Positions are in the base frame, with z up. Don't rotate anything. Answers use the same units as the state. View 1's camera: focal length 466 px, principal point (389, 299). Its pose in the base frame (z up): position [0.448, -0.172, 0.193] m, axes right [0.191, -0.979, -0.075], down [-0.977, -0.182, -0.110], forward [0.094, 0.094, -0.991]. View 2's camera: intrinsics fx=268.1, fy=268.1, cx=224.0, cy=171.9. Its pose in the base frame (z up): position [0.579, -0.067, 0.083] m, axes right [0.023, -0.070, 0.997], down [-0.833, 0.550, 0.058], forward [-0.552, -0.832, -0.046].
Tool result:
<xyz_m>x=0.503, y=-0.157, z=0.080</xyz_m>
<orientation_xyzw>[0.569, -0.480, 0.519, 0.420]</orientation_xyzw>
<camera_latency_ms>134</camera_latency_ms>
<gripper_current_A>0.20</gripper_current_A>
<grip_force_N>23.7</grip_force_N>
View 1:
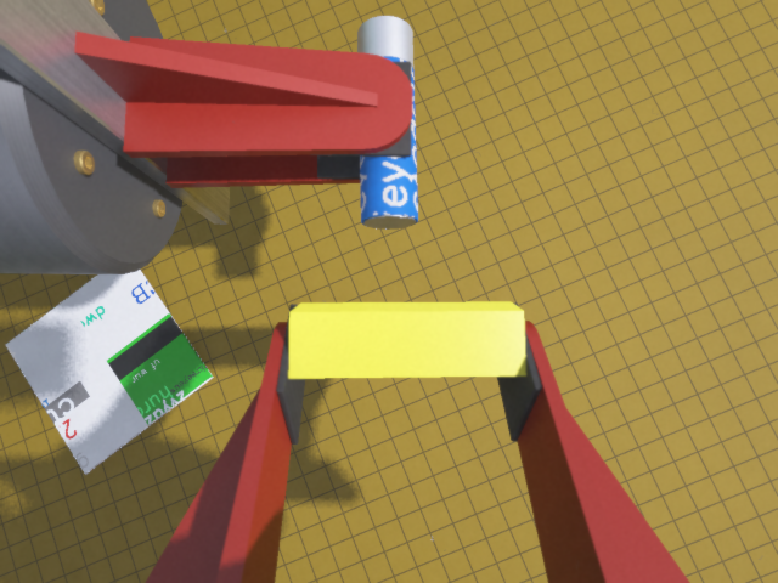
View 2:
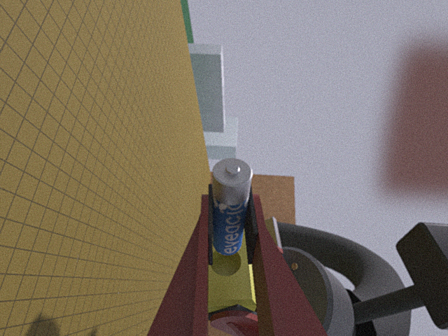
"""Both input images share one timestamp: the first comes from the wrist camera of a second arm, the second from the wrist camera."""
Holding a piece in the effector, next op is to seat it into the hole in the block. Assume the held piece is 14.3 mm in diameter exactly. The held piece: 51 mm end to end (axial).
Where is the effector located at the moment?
x=0.503, y=-0.157, z=0.080

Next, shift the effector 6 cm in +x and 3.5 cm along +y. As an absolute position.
x=0.563, y=-0.122, z=0.080
